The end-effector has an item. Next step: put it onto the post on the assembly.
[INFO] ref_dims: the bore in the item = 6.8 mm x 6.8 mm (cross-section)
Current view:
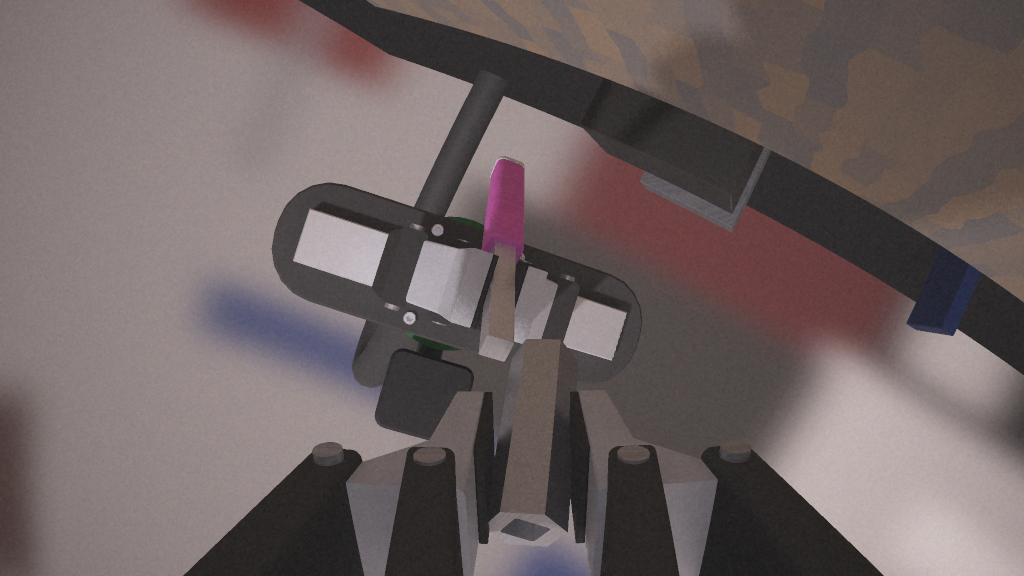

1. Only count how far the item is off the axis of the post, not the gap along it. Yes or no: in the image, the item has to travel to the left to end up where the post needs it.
Yes
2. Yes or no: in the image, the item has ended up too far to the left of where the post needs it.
No
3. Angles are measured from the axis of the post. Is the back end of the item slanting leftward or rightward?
It slants leftward.
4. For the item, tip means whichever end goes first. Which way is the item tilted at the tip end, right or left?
Right
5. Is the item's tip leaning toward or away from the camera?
It's leaning toward the camera.
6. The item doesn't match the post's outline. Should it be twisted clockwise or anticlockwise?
anticlockwise
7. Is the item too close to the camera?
No.
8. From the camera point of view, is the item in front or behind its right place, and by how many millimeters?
Behind, 1.2 mm
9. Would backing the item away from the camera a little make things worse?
Yes
